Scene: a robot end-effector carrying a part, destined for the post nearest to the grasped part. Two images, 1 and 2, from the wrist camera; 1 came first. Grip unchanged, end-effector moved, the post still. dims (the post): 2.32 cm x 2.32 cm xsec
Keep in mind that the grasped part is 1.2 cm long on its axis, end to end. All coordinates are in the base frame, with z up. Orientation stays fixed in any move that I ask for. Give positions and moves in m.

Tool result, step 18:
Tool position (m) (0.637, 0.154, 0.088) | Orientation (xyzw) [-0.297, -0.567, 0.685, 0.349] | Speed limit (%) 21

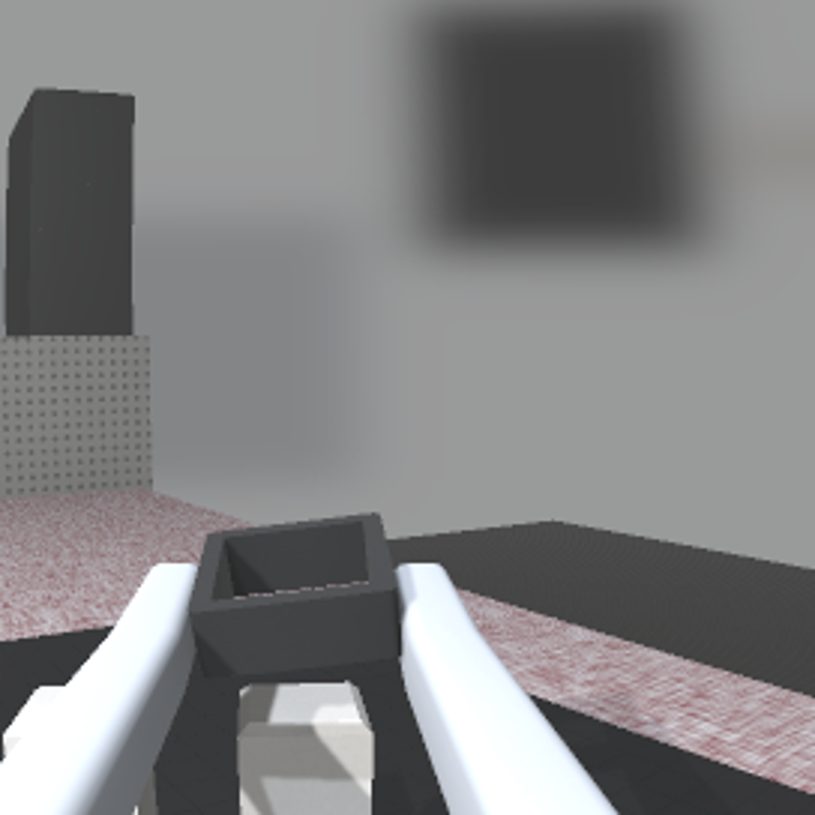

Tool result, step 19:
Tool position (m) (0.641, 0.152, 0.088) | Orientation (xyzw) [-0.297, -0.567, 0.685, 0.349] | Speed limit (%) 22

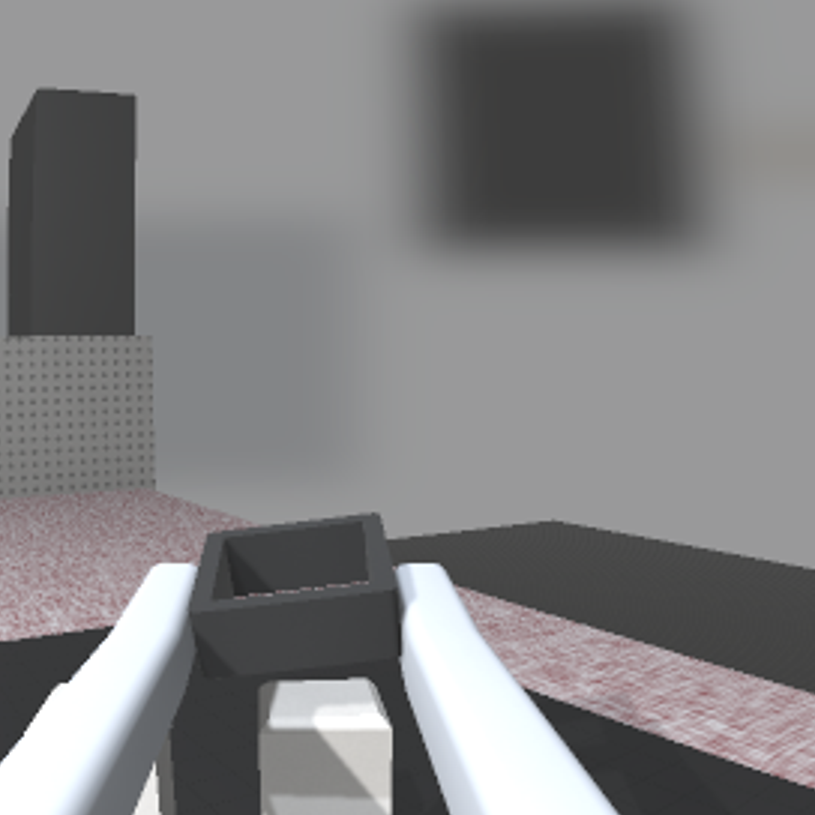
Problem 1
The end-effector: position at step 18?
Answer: (0.637, 0.154, 0.088)
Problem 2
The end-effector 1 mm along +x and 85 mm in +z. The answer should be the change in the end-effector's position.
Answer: (0.001, 0.000, 0.085)
